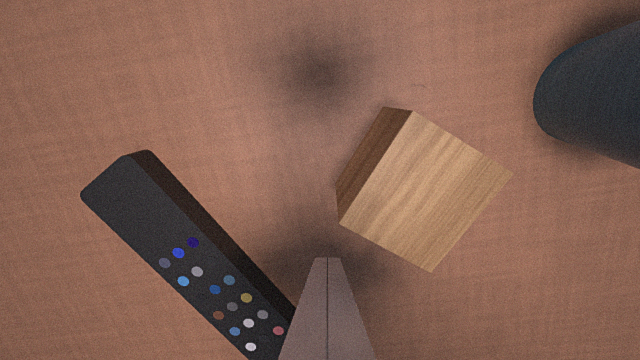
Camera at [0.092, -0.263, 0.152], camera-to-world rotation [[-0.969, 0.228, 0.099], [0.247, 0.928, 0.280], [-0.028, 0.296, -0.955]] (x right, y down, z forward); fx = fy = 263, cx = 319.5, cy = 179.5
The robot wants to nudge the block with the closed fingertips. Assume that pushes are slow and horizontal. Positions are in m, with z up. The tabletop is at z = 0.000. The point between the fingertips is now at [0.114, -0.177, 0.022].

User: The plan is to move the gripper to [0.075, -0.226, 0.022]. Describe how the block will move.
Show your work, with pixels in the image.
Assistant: The push goes from [327, 261] to [377, 164].
In the image, it goes mostly up.
The center of mass is at [403, 179].
The push's line passes left of the center of mass.
Pushing up, left of the center of mass, turns it clockwise.
Answer: It slides, and turns clockwise by about 25° (seen from above).

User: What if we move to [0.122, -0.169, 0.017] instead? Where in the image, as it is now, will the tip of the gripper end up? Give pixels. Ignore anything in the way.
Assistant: [316, 271]

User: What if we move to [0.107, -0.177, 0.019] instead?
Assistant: [337, 255]

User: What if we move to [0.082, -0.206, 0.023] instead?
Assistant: [372, 203]

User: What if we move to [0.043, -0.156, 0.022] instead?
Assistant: [457, 267]
